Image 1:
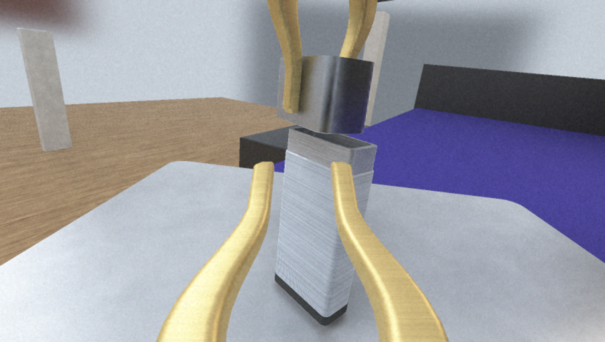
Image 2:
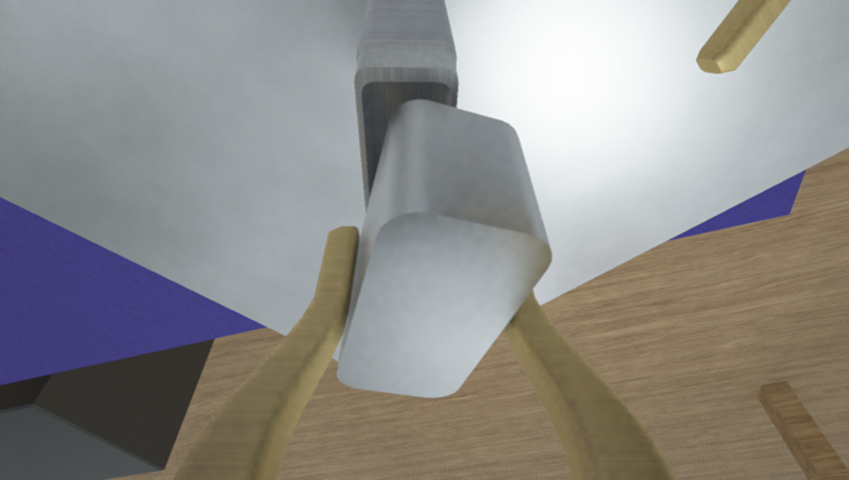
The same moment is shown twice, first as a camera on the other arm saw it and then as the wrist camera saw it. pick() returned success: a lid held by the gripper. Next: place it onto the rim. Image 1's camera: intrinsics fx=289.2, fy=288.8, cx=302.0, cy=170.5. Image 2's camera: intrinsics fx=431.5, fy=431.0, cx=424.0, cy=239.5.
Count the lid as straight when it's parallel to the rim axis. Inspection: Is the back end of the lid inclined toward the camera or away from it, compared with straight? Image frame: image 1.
The back end is inclined 3° away from the camera.

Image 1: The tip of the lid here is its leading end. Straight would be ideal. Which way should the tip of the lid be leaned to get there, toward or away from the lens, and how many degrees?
Away from the lens, 3°

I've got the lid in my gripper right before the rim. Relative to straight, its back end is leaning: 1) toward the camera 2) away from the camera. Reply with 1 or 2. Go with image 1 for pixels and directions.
2

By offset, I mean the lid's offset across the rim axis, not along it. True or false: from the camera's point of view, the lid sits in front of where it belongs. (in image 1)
False

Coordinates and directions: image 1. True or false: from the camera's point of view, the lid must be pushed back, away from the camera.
False

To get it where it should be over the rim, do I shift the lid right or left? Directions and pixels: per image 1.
right

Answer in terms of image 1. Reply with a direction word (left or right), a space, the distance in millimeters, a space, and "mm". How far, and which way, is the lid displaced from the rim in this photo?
left 7.9 mm

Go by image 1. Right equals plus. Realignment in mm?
7.9 mm
